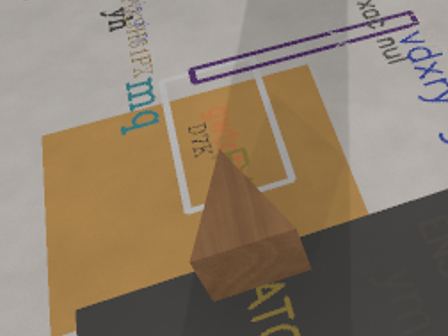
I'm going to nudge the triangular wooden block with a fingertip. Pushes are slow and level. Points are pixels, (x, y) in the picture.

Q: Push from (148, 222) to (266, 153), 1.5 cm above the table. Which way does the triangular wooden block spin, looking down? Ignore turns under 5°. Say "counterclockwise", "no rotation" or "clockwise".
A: clockwise
